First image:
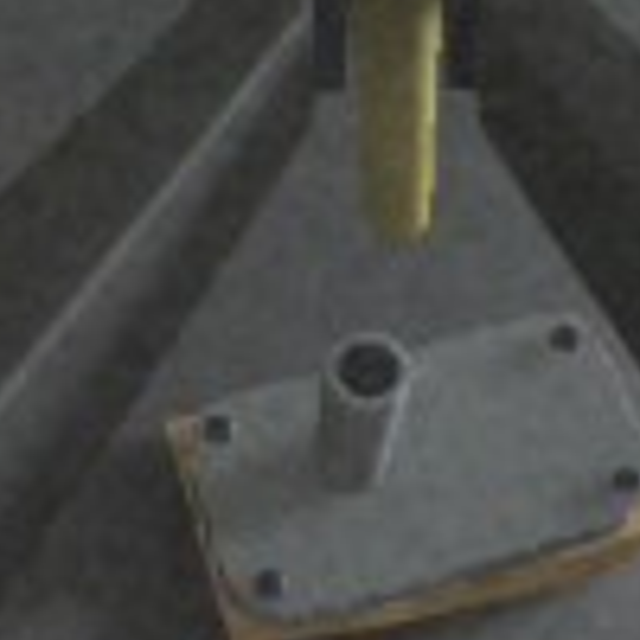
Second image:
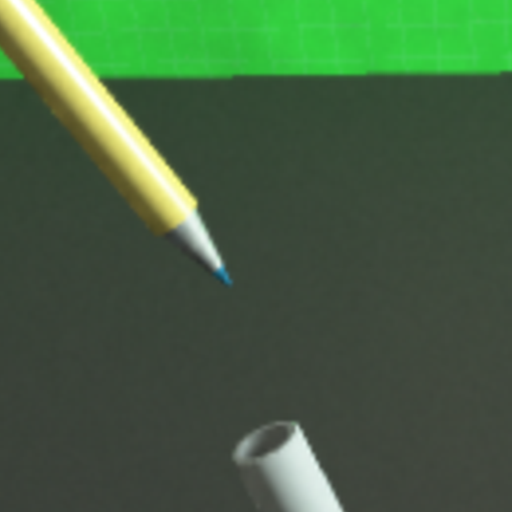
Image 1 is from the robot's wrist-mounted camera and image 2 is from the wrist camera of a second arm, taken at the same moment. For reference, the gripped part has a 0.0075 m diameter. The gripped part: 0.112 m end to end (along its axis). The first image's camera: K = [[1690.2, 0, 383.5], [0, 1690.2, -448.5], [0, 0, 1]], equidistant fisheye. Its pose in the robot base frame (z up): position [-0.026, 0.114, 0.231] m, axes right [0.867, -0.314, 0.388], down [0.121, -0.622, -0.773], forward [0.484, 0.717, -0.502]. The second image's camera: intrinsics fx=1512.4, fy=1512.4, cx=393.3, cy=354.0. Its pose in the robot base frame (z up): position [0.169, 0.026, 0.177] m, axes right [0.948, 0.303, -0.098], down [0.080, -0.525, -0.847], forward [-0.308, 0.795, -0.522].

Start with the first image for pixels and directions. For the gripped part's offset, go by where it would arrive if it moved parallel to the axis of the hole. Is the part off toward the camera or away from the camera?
away from the camera

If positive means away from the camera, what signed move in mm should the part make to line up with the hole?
-7 mm

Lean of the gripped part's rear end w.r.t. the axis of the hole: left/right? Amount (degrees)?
left, 4 degrees

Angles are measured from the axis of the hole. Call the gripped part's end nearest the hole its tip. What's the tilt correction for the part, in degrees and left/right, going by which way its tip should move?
4° left

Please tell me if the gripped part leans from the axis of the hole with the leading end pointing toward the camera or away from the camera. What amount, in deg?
away, 11 degrees

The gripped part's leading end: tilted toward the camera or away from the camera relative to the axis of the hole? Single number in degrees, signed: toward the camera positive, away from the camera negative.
-11
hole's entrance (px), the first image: (368, 369)
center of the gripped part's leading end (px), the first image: (396, 244)
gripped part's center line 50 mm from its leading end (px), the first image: (395, 85)
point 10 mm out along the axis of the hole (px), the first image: (375, 339)
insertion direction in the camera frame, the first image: [-0.09, 0.77, 0.63]
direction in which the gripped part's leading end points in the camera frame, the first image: [0.01, 0.66, 0.75]
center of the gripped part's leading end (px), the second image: (228, 284)
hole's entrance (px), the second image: (264, 441)
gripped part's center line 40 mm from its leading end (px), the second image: (49, 64)
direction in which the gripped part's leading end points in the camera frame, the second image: [0.55, 0.72, 0.42]
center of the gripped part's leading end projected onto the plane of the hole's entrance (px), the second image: (296, 415)
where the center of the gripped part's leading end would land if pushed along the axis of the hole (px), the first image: (378, 324)
